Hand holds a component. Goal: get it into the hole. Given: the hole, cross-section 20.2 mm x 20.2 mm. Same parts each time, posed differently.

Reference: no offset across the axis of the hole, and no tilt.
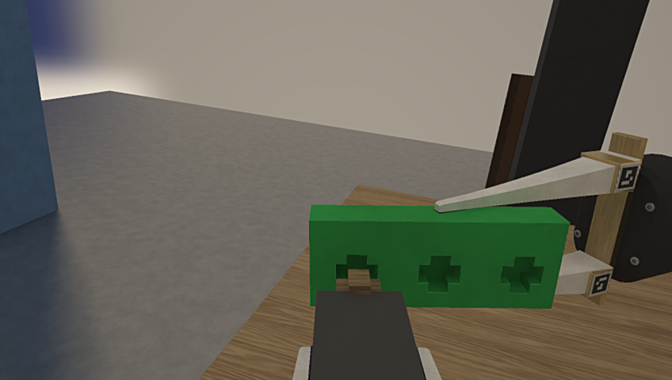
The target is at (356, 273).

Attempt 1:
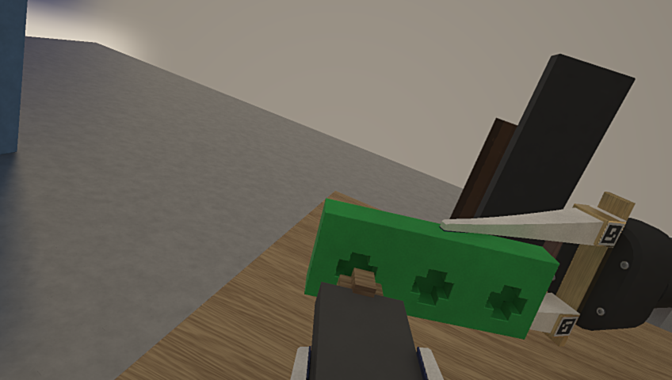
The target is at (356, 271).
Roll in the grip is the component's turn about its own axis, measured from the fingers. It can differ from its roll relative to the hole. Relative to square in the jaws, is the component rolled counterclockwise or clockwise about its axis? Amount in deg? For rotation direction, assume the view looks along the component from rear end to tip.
clockwise, 15°
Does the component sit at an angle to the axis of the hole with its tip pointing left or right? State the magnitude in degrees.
0°
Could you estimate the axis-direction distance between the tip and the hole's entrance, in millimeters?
20 mm

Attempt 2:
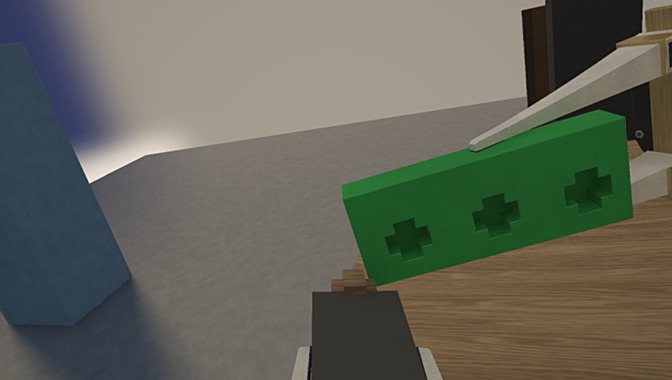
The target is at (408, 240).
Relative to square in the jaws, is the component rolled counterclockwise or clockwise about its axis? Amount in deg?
0°
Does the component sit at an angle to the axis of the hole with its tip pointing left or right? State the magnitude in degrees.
left, 3°
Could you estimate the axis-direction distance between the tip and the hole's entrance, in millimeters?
5 mm
